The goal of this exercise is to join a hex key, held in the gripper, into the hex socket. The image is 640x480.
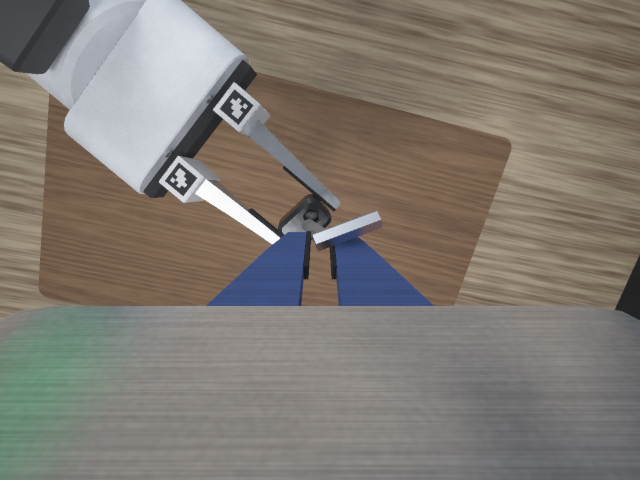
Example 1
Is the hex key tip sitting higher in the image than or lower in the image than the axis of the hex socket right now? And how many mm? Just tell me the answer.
Lower, 1 mm
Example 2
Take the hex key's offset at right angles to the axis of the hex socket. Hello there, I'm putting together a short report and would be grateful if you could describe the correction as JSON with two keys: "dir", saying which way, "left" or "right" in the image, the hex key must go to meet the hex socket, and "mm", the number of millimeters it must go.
{"dir": "right", "mm": 2}
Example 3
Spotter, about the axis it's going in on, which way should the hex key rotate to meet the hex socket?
Counterclockwise
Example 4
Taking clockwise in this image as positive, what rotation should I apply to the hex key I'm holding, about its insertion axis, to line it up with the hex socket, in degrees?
-23°
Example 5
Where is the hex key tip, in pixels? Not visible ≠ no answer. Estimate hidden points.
(308, 225)
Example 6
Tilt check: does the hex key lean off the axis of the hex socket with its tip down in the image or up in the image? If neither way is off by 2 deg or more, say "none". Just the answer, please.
Down
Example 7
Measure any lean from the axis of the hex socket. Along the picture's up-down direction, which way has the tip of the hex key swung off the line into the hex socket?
Downward
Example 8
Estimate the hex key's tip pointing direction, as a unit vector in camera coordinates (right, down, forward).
[-0.12, -0.12, 0.99]
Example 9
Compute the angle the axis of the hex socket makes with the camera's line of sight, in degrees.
11 deg
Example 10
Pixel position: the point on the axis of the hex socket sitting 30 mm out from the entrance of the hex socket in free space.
(313, 231)
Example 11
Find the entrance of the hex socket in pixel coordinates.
(311, 217)
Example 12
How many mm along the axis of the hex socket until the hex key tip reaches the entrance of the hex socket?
Hard to tell when looking along the axis: about 4 to 25 mm. A look from the side would settle it.
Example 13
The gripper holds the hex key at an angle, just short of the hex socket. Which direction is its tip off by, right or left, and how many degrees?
Left, 4 degrees
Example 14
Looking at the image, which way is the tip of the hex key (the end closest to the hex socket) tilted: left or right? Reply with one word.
left
